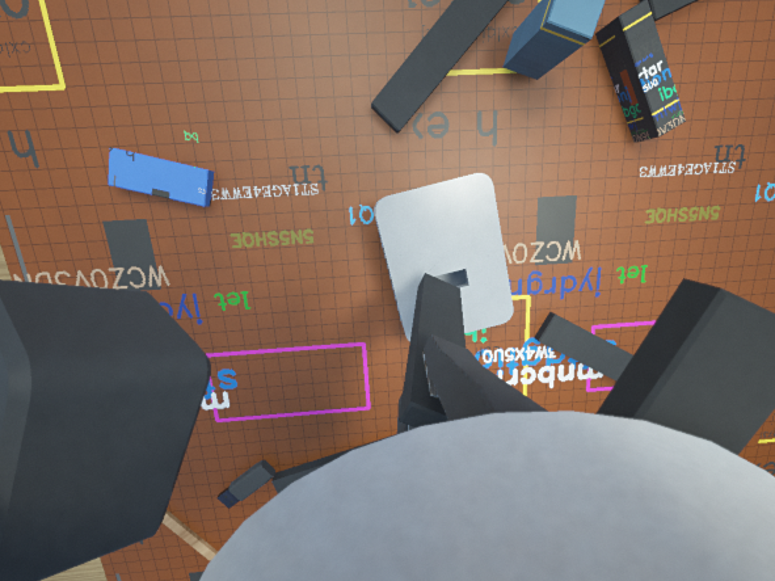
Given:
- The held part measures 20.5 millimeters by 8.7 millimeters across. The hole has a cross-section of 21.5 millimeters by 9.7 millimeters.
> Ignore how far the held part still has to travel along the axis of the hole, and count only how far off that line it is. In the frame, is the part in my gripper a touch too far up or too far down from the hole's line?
down
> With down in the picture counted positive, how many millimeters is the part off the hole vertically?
1.2 mm
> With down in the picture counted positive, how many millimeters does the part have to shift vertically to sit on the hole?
-1.2 mm
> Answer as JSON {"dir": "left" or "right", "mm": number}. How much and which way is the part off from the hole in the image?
{"dir": "left", "mm": 6.7}
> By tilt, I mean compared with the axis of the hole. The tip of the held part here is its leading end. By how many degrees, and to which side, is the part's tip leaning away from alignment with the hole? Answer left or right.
10.3 degrees, right
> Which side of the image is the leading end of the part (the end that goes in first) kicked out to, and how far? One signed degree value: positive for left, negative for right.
-10.3°
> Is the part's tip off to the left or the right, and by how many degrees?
The right, 10.3°
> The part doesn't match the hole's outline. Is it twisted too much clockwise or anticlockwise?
clockwise
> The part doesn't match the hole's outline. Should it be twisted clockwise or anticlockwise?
anticlockwise
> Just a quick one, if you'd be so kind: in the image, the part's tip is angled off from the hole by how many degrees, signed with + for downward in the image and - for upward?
-12.4°
